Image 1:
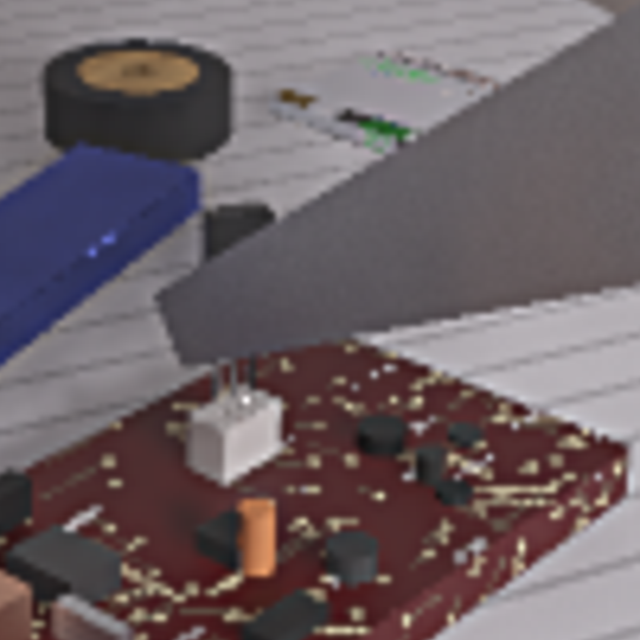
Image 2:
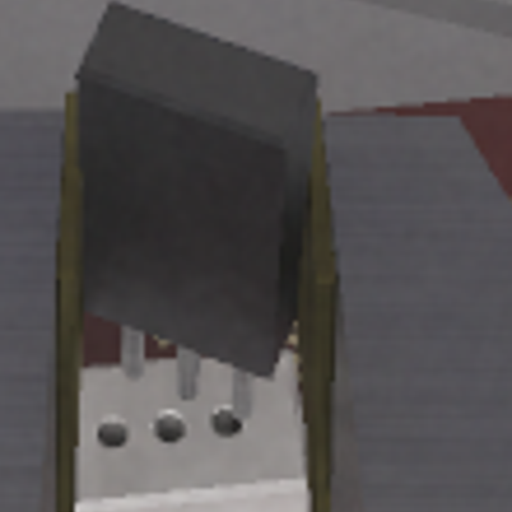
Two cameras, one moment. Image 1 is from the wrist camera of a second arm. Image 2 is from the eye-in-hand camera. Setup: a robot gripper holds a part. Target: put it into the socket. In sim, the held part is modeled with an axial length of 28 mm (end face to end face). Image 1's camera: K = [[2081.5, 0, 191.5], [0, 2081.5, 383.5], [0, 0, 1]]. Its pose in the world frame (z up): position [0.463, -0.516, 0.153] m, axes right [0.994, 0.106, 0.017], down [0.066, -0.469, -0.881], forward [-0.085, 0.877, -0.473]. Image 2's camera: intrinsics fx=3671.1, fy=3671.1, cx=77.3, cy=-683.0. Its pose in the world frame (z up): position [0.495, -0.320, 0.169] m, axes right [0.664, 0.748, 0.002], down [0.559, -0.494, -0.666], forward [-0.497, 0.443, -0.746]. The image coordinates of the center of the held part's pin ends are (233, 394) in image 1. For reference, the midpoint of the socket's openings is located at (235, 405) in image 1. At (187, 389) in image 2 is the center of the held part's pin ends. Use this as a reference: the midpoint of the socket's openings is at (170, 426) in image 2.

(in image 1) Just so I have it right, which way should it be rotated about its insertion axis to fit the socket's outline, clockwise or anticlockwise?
Anticlockwise
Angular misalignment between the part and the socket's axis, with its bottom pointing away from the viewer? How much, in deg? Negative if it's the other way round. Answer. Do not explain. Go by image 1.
+1
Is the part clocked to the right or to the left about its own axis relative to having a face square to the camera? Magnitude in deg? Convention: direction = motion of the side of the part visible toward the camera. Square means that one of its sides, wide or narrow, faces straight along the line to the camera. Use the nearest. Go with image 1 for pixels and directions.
Unclear from this view: probably between 34° left and 33° right. A closer look or another angle would help.
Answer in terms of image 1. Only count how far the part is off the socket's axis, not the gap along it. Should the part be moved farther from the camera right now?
No
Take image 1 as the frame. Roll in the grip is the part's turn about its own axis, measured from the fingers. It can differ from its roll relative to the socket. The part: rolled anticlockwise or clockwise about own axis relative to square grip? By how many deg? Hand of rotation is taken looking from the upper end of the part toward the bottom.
21° clockwise
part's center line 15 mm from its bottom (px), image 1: (236, 295)
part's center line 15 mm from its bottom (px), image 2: (192, 226)
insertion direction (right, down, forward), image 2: [0.00, 0.67, 0.75]
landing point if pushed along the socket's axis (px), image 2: (186, 400)
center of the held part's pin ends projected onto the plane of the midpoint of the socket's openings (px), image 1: (233, 400)
